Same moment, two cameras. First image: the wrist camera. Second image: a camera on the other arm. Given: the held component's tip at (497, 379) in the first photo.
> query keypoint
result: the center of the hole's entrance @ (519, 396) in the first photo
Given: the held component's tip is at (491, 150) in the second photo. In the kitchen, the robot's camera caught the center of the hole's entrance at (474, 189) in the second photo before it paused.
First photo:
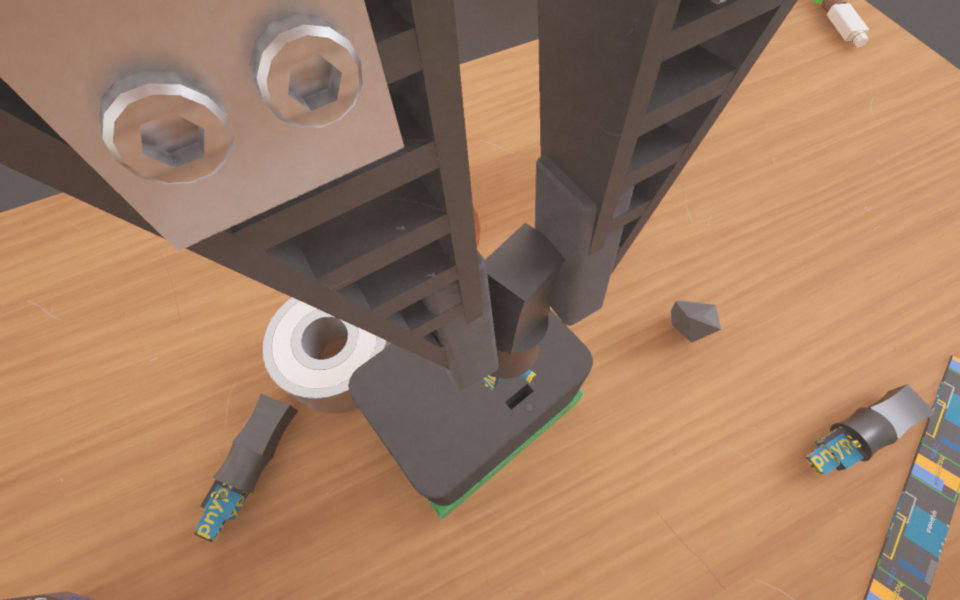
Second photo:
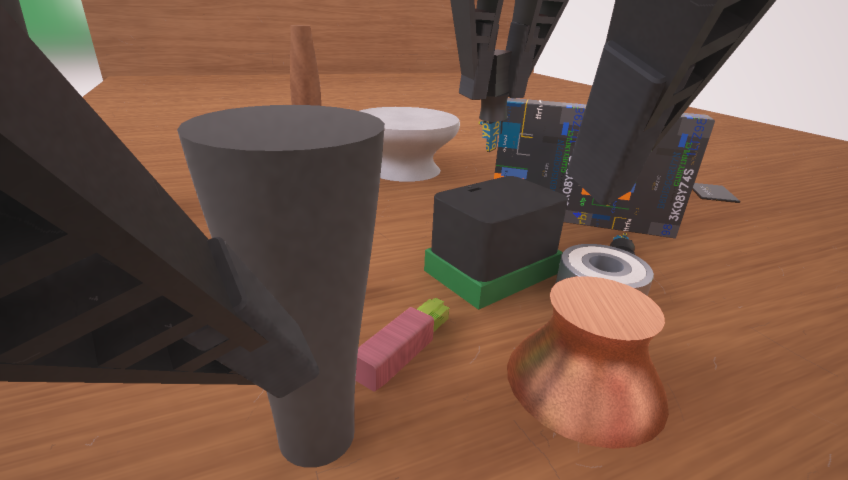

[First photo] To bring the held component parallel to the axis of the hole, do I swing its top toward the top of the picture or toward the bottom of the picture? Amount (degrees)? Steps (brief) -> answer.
Tip at (497, 379)
30 mm back along its center line: (511, 319)
If it were straight, that would be at (500, 332)
The difference has a component of 13.7 px toward the top of the picture
At about 4.75 px/mm, that's 13.7 / 4.75 = 2.9 mm
Its top leans asin(2.9 / 30) = 6° that way, so its tip points toward the bottom of the picture
So: down, 6°
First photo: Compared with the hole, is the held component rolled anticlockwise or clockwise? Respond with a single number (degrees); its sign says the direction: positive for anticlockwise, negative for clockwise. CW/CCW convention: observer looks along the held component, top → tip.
11
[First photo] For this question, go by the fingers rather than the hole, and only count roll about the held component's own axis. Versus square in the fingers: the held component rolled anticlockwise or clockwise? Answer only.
anticlockwise
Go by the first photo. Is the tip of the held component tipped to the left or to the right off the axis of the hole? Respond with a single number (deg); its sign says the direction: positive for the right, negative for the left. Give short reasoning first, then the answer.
Tip at (497, 379)
30 mm back along its center line: (511, 319)
If it were straight, that would be at (500, 332)
The difference has a component of 10.9 px to the right
At about 5.17 px/mm, that's 10.9 / 5.17 = 2.1 mm
Its top leans asin(2.1 / 30) = 4° that way, so its tip points to the left
So: -4
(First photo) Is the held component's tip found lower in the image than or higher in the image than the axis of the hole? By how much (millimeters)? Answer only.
lower, 1.6 mm
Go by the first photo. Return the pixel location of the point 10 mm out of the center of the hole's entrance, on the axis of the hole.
(521, 386)
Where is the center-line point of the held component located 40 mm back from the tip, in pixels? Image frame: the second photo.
(495, 72)
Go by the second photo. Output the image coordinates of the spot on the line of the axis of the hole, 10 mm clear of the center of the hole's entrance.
(476, 172)
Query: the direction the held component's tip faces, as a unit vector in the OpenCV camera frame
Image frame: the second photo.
[0.03, 0.84, 0.54]
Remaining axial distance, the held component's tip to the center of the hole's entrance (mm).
22.2 mm
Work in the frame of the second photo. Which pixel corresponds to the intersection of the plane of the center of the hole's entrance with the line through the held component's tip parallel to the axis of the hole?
(487, 189)
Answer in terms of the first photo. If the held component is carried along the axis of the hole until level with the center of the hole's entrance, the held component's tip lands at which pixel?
(495, 402)
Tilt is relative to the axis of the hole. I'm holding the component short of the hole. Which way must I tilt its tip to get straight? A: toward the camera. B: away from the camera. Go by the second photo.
A
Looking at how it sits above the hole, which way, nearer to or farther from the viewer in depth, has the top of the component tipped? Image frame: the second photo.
Toward the viewer
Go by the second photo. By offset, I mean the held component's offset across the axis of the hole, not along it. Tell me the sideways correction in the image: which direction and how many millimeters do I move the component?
Left, 6.7 mm
